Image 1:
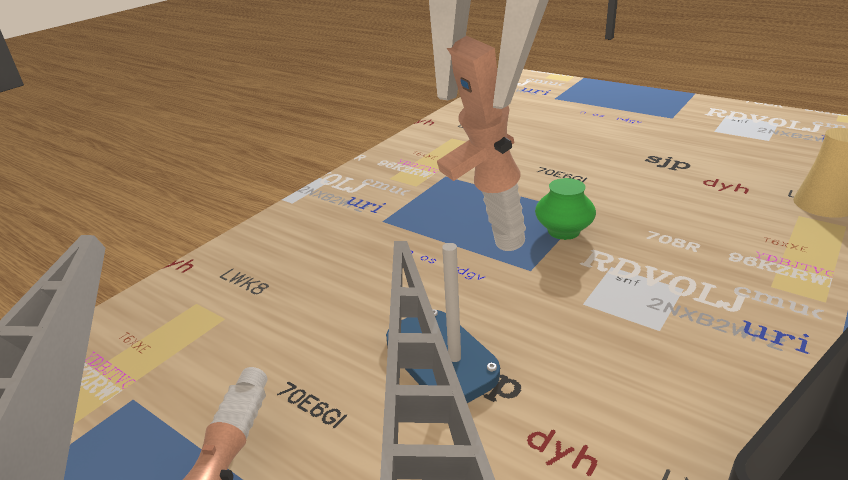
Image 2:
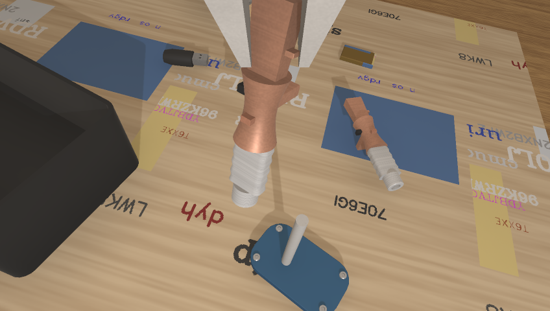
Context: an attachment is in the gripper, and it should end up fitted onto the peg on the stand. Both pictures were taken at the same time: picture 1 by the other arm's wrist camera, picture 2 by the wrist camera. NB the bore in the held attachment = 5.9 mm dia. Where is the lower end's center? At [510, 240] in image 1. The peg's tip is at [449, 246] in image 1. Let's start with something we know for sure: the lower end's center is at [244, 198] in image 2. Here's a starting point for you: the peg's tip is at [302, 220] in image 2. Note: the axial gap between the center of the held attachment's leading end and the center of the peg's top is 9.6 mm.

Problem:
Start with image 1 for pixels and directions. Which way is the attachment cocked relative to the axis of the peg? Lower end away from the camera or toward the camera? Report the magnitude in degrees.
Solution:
13° away
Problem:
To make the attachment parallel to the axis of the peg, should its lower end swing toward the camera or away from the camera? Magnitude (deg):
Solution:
13° toward
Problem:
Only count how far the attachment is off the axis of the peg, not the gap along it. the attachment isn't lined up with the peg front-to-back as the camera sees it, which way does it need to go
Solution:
back, away from the camera
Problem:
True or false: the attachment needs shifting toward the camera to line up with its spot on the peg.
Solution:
False
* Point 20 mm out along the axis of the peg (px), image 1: [447, 200]
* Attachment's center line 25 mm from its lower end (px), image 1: [499, 187]
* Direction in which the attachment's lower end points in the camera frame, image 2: [-0.18, 0.76, 0.63]
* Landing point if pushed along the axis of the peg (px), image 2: [244, 208]
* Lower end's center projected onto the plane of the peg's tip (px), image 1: [509, 262]
